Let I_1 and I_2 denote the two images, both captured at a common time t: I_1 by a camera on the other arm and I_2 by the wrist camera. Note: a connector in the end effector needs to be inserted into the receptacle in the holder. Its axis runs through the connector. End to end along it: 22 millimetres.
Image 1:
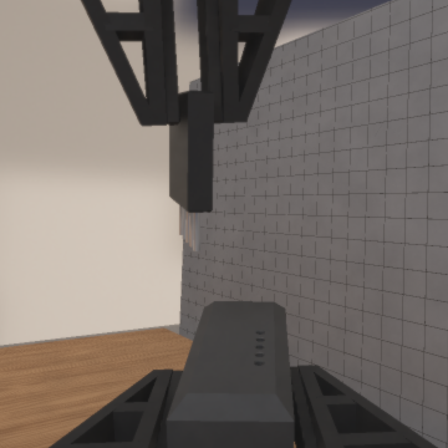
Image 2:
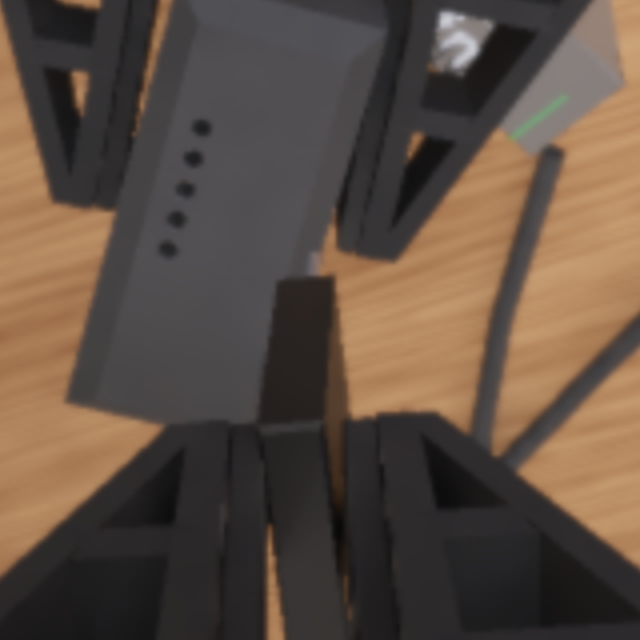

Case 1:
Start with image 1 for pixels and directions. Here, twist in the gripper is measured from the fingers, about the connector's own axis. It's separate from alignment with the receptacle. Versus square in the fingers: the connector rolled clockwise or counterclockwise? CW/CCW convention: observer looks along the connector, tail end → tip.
counterclockwise

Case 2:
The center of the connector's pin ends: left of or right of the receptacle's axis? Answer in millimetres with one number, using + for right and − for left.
-10.8

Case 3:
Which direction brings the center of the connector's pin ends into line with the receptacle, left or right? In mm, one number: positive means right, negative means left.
10.8

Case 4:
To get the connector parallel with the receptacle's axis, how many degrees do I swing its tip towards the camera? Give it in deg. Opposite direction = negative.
-1

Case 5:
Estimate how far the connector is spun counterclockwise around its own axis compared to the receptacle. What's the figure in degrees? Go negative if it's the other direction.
22

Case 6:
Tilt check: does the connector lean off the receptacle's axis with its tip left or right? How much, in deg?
left, 2°

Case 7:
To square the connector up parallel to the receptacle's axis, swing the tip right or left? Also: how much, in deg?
right, 2°

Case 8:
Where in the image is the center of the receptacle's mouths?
(259, 346)

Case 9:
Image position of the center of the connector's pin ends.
(188, 242)

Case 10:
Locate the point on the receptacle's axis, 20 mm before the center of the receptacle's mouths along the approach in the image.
(259, 223)

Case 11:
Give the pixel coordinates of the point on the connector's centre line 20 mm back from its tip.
(190, 108)

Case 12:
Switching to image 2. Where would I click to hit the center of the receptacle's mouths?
(184, 190)

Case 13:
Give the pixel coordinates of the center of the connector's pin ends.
(322, 328)

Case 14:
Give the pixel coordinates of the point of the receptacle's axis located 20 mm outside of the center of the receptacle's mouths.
(155, 317)

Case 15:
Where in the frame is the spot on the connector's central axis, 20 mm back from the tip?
(306, 518)

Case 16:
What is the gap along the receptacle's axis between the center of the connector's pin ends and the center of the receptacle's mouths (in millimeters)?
17.2 mm

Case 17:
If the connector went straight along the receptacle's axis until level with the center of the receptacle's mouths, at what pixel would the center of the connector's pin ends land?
(323, 219)

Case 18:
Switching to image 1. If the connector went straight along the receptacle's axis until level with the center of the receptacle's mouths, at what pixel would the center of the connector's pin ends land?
(191, 347)

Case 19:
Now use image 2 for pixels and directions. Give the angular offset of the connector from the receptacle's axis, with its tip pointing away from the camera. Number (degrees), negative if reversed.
-1
